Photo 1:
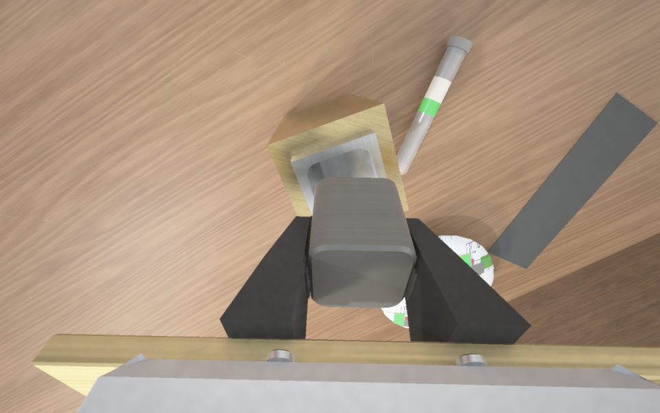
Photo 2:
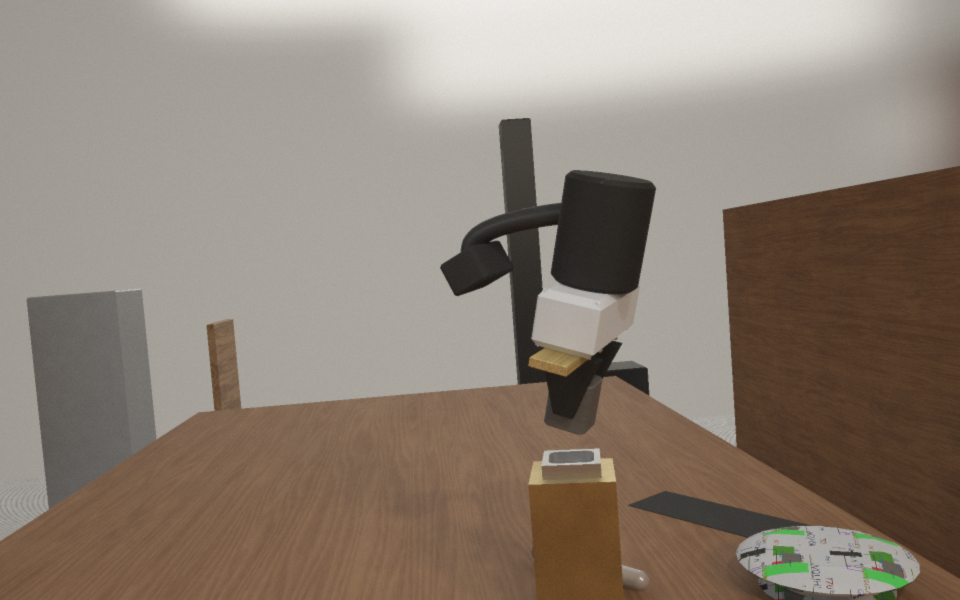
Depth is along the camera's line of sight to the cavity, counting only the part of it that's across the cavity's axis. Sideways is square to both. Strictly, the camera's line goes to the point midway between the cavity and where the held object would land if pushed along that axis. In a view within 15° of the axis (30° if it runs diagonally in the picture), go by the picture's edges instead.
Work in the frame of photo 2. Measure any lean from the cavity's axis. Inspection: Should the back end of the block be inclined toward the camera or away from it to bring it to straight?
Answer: The back end should be inclined 10.7° away from the camera.
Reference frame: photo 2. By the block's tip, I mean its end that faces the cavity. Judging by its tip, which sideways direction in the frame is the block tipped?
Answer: Left
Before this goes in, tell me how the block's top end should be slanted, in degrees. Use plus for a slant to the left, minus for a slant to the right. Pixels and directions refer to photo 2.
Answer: +12.5°
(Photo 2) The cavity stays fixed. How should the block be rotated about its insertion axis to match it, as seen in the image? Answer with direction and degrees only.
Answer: counterclockwise 18.4 degrees
